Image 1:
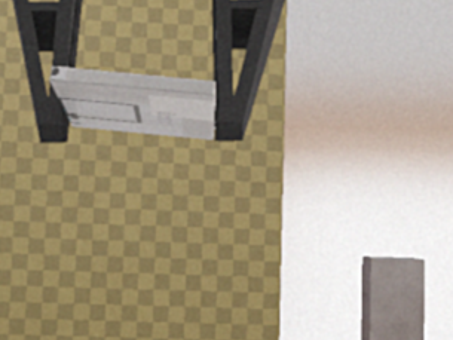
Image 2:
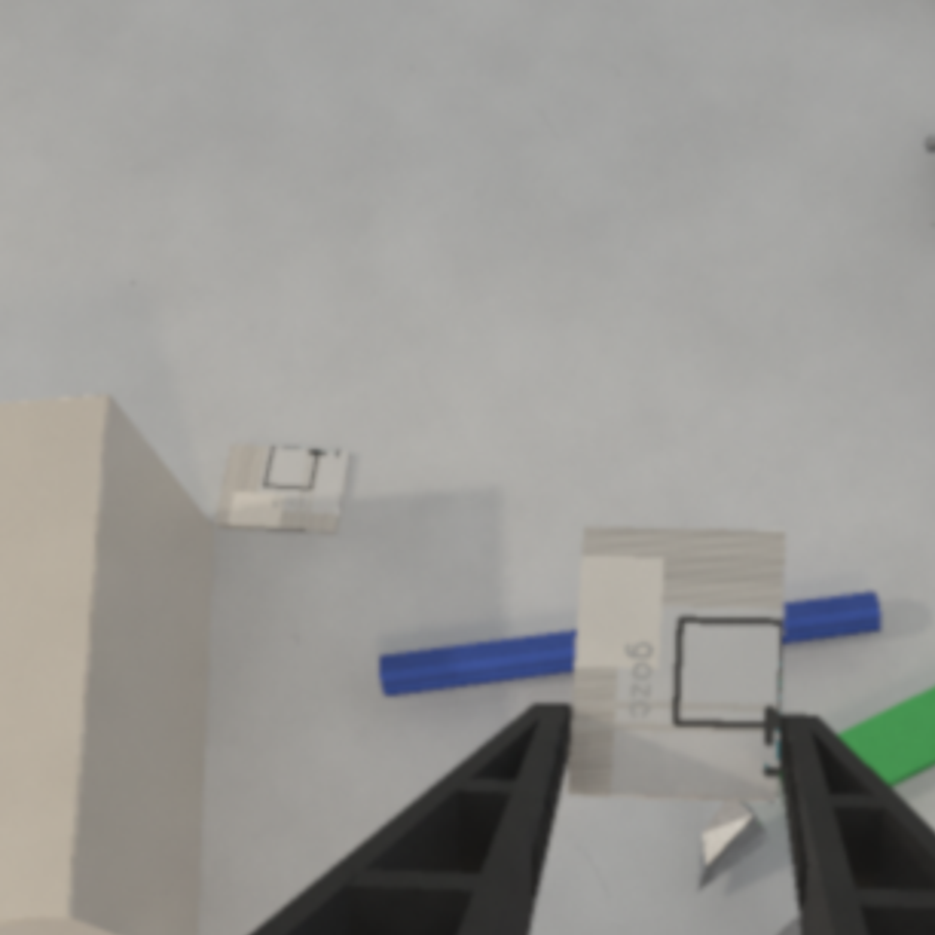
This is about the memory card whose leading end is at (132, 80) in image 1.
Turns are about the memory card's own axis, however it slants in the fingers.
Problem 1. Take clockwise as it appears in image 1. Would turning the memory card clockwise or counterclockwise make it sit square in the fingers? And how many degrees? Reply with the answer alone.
6° counterclockwise
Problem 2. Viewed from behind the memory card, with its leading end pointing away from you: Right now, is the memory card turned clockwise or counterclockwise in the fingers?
Counterclockwise
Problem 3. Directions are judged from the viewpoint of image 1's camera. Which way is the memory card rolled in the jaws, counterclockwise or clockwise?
Clockwise
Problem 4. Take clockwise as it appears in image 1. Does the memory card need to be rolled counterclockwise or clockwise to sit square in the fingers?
Counterclockwise
